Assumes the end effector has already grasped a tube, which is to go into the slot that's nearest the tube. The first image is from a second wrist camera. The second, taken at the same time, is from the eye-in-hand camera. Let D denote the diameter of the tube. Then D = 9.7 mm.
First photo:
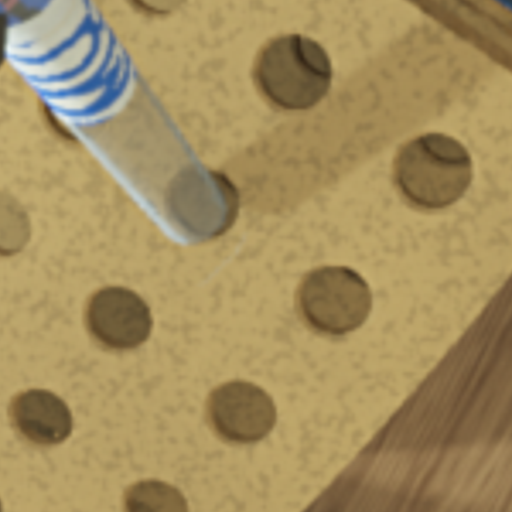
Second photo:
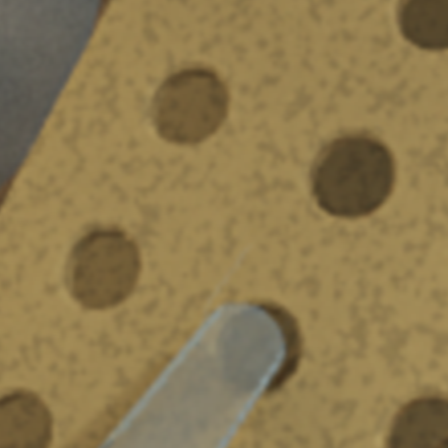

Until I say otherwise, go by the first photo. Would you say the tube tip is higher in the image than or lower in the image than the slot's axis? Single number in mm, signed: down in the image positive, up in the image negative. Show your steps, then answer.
Tip at [193, 212], slot at [202, 204]
Gap along the axis ≈ 3.7 mm
Pushed straight in, it lands at [202, 205]
Its miss has a component of 0.4 px down in the image
Scale that way ≈ 6.67 px/mm
Offset = 0.4 / 6.67 = 0.1 mm
=> 0.1

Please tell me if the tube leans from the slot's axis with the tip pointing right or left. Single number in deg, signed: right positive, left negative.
0

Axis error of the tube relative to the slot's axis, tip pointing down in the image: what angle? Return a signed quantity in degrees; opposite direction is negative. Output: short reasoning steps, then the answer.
Tip at [193, 212]
50 mm back along its center line: [80, 68]
If it were straight, that would be at [37, 350]
The difference has a component of 260.7 px up in the image
At about 9.22 px/mm, that's 260.7 / 9.22 = 28.3 mm
Its rear end leans asin(28.3 / 50) = 34° that way, so its tip points down in the image
=> 34
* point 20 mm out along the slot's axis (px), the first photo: [154, 249]
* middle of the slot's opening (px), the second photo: [254, 347]
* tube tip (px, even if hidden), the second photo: [245, 339]
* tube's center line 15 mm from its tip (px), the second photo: [207, 390]
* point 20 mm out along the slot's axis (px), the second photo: [192, 304]
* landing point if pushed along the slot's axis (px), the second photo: [255, 347]

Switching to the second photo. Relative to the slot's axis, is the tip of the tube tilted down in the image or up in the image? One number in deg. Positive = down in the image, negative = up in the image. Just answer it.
-34

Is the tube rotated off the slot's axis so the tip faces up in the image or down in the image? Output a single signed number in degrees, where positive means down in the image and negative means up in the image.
-34
